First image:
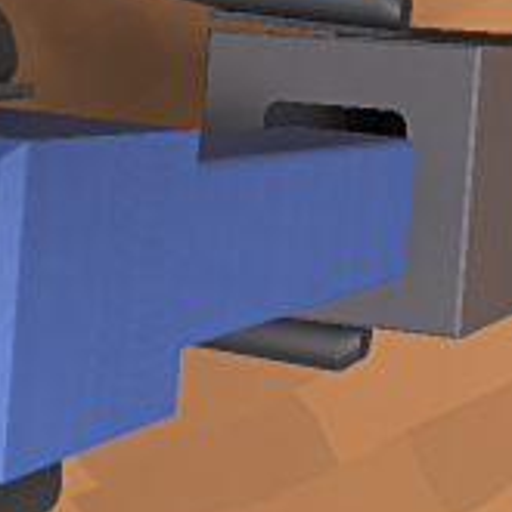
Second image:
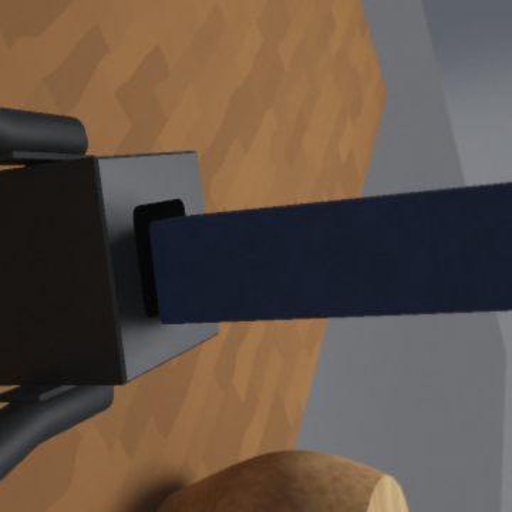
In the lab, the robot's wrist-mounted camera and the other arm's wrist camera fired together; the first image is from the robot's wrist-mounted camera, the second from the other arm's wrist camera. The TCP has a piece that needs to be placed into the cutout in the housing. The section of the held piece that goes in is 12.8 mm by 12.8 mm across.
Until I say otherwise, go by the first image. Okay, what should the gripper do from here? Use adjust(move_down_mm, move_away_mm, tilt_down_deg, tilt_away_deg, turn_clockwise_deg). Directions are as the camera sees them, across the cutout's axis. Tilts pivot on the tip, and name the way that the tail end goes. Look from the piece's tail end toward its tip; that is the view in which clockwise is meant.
adjust(-2.1, 1.1, 0, 0, -1)

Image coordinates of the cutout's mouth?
(329, 180)

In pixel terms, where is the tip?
(341, 202)

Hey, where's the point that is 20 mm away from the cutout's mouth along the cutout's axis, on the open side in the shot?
(243, 193)

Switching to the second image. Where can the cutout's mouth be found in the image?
(165, 255)

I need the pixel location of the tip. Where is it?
(178, 267)

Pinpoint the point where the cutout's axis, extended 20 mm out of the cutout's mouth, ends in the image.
(316, 243)

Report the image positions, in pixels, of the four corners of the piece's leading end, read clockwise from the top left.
(148, 221), (195, 214), (206, 308), (160, 326)

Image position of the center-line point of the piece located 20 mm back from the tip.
(329, 256)

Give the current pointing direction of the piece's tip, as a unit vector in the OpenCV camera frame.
[-0.89, 0.08, 0.44]

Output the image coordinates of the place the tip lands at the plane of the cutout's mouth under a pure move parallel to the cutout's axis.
(173, 267)

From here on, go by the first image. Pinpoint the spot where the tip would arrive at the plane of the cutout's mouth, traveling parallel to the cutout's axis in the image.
(345, 201)

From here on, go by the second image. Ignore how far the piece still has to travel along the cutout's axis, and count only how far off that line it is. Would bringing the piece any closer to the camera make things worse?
No

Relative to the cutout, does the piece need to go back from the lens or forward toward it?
Forward toward the lens, 2 mm.

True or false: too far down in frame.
True

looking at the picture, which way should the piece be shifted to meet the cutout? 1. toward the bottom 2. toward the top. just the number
2
